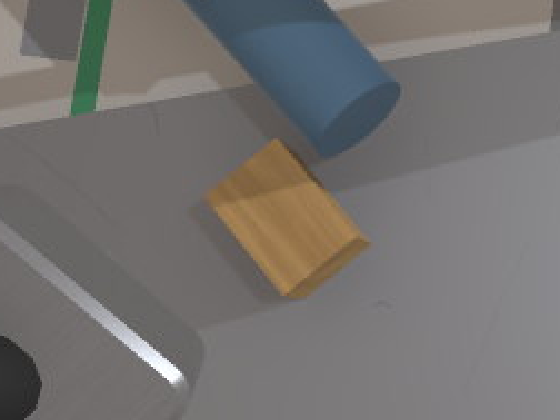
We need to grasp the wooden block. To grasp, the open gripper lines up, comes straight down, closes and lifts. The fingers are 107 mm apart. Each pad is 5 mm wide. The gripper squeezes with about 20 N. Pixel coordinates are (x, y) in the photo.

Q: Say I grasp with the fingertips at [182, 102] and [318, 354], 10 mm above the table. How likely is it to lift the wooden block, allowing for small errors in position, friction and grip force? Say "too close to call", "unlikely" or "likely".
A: too close to call
